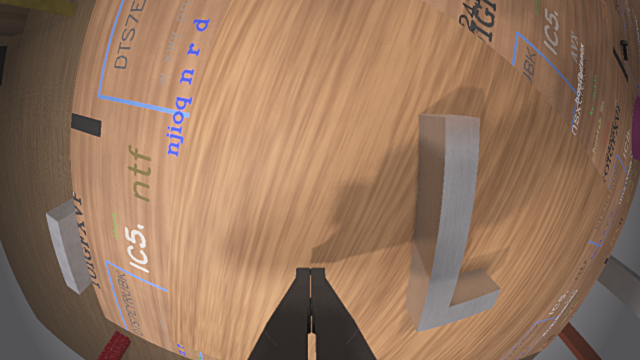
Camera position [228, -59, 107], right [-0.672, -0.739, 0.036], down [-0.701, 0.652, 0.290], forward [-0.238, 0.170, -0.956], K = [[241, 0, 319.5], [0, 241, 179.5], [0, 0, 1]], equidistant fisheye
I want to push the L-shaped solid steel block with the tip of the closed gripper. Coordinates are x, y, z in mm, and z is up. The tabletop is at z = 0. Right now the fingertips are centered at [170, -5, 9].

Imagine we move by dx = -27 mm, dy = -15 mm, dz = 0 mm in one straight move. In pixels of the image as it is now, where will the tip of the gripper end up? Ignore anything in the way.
[365, 284]

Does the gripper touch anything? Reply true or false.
false

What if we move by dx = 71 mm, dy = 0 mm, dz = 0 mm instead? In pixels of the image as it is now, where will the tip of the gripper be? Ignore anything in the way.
[202, 174]
